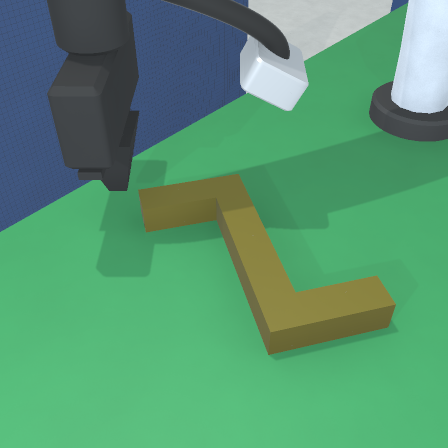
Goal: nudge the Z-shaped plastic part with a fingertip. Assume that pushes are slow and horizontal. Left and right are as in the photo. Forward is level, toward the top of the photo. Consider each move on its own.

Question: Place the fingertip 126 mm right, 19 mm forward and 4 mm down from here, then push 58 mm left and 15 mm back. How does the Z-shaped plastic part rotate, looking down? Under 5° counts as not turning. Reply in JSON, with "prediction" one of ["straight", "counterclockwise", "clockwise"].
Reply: {"prediction": "counterclockwise"}

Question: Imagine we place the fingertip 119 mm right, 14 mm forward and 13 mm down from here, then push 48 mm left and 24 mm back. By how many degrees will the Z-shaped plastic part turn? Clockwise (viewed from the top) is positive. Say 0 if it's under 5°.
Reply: -19

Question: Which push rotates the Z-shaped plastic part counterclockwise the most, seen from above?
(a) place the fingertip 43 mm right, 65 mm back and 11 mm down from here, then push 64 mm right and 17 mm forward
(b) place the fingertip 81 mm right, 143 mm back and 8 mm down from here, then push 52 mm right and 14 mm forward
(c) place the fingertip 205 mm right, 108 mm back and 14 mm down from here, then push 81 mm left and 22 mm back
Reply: (b)

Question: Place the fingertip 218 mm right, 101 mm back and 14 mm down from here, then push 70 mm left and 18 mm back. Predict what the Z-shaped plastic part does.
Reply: It slides, and turns clockwise by about 20° (seen from above).

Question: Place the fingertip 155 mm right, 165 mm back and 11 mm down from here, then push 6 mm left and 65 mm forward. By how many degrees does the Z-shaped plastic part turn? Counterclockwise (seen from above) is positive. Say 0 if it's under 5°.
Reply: 10

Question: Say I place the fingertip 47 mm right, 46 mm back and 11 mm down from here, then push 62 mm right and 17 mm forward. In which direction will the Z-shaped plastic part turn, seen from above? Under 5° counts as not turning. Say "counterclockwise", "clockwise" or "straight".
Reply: clockwise

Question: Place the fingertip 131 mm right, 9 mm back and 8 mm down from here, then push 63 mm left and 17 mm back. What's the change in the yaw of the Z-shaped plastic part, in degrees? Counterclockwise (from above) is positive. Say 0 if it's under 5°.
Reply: 24

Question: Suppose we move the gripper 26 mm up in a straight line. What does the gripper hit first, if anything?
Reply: Nothing

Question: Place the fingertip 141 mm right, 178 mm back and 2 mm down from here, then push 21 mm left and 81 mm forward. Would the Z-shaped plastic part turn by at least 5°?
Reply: No.

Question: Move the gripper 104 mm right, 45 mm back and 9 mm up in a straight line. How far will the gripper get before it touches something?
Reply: About 10 mm

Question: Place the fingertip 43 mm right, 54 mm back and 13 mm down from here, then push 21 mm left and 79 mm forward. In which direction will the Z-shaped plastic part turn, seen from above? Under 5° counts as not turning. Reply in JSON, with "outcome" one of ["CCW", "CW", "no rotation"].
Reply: {"outcome": "CW"}

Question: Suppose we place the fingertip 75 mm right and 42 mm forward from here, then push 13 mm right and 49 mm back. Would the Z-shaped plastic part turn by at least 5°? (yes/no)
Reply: no

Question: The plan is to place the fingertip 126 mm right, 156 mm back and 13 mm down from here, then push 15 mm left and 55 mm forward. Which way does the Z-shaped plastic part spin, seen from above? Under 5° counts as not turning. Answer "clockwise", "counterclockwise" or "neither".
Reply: neither

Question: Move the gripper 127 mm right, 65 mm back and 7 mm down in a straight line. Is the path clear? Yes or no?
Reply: No
